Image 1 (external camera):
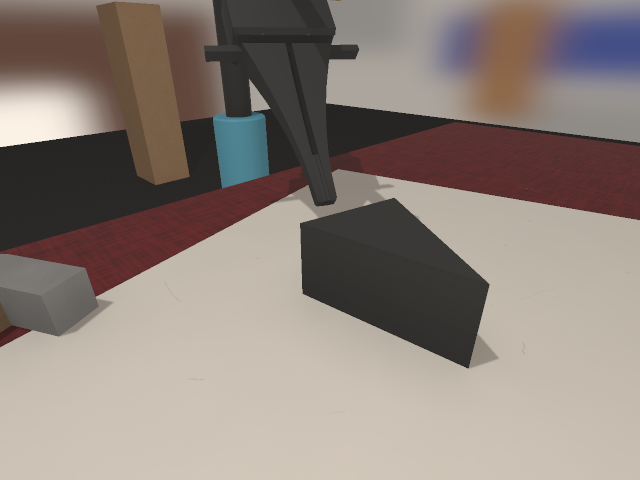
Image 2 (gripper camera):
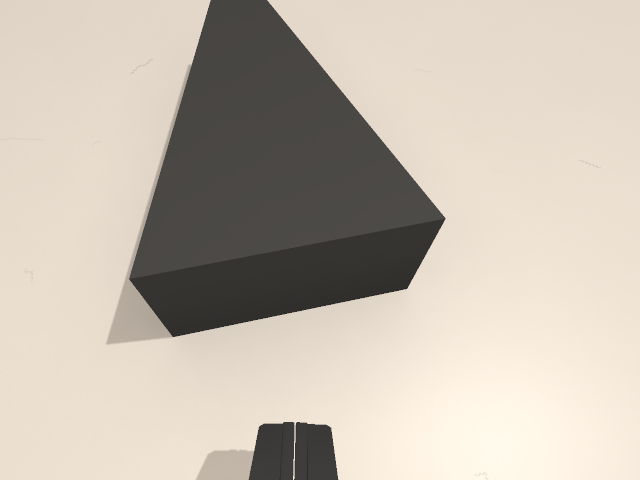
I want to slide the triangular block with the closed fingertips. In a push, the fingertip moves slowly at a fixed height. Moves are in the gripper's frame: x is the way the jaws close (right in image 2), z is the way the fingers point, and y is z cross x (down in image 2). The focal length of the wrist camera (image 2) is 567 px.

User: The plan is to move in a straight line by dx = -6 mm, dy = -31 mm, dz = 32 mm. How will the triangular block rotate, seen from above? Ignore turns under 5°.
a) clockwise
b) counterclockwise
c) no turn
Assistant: c

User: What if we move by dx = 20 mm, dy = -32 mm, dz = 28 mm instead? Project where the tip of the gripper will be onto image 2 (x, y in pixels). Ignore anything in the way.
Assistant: (392, 235)

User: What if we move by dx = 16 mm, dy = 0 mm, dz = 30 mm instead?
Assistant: (363, 353)
